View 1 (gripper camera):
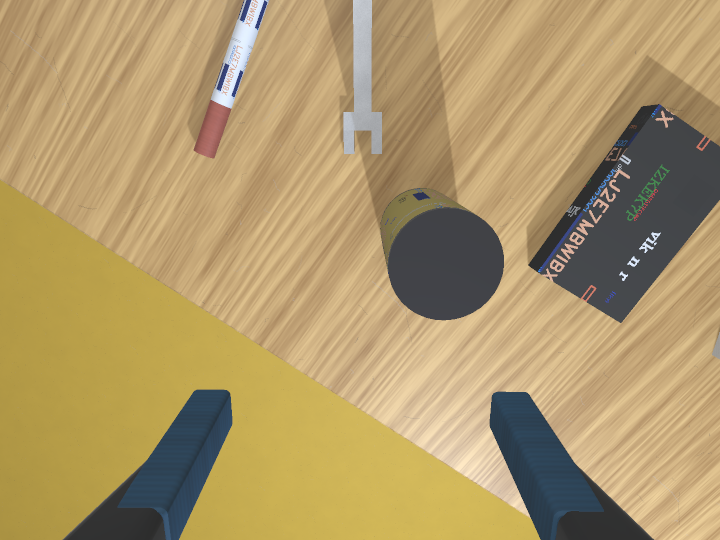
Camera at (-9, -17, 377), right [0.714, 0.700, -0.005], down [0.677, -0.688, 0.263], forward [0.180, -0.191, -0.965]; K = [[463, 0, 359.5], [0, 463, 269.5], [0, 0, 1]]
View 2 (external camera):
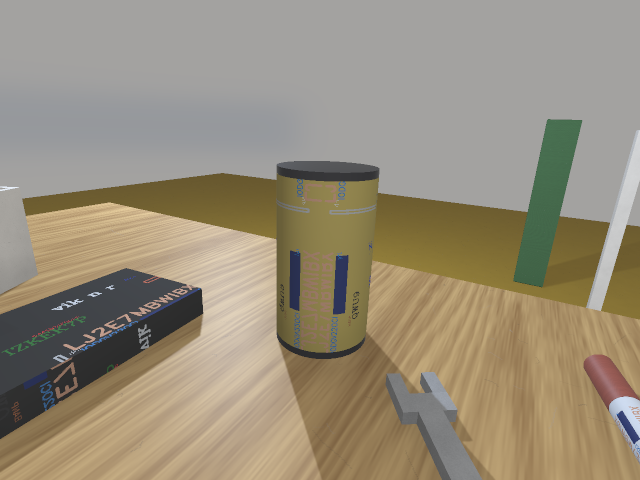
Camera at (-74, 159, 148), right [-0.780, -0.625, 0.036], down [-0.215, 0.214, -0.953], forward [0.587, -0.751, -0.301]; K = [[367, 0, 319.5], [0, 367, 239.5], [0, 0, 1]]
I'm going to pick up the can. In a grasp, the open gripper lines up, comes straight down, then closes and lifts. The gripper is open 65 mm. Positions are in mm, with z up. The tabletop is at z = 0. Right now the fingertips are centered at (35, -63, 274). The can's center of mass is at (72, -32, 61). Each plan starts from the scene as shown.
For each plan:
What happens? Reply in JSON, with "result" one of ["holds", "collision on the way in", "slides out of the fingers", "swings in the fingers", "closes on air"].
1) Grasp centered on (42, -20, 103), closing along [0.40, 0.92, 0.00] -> {"result": "slides out of the fingers"}
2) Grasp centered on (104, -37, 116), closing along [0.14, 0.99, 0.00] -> {"result": "slides out of the fingers"}
